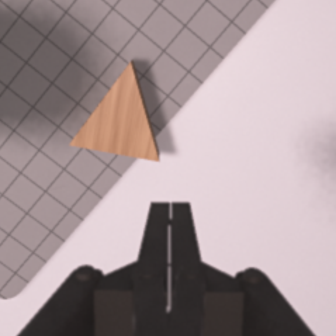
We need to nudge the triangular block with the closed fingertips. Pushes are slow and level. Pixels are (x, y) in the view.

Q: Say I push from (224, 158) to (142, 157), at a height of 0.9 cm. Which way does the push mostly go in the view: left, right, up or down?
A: left

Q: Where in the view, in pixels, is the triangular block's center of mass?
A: (120, 120)

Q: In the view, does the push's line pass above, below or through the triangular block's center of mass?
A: Below it

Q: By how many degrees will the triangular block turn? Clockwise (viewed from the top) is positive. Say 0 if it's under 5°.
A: 23
